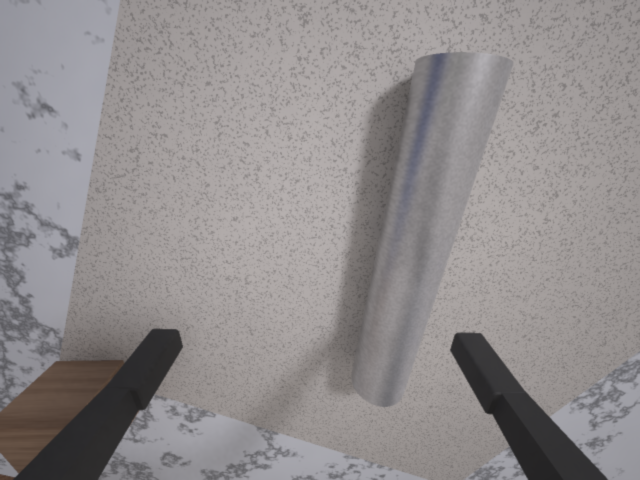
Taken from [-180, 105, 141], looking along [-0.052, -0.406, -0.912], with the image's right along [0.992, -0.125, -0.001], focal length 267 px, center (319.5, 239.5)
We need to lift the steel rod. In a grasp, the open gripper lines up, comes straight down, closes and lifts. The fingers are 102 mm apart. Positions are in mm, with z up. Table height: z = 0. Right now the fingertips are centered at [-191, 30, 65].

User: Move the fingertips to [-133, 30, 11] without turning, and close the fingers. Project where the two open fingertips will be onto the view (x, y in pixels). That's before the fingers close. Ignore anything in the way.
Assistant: [329, 255] and [514, 258]

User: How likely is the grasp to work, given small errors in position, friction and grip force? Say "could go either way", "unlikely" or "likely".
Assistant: likely

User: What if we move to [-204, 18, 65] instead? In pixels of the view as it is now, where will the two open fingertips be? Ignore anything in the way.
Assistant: [161, 363] and [417, 367]

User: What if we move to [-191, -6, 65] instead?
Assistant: [209, 401] and [445, 404]

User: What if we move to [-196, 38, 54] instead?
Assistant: [174, 305] and [427, 308]
